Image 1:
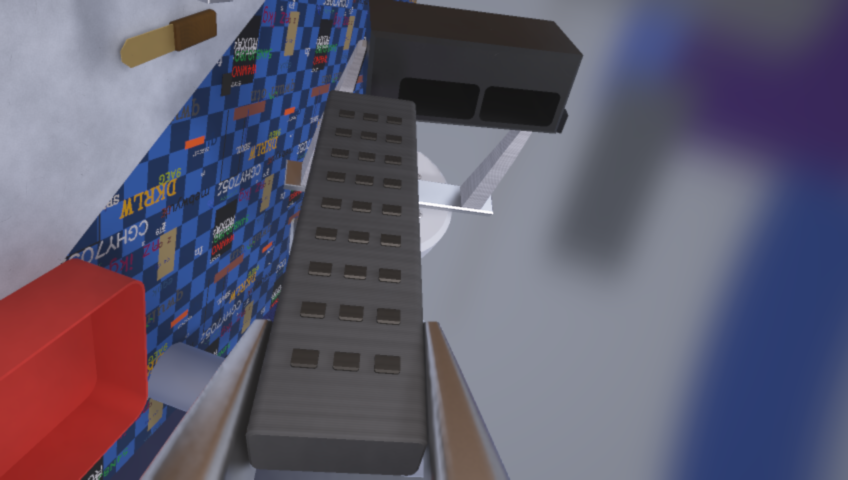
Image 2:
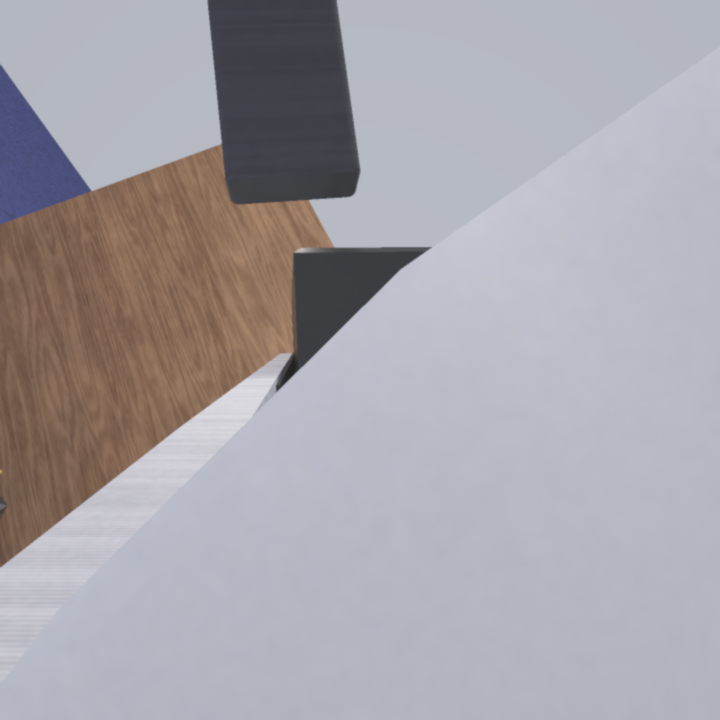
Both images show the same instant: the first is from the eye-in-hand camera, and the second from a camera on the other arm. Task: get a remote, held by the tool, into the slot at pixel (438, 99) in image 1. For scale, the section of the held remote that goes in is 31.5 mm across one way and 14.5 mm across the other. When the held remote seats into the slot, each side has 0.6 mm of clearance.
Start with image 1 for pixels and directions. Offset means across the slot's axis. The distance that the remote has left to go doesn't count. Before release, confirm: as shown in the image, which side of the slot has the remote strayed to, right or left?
Left
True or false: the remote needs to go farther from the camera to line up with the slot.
True
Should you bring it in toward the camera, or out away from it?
Out away from it
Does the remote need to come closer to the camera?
No.
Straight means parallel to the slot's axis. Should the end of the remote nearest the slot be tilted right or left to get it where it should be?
left
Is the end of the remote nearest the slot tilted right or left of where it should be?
right
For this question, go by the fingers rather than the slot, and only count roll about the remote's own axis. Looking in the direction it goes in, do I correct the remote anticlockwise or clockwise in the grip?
anticlockwise
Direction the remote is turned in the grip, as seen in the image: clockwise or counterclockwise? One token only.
clockwise
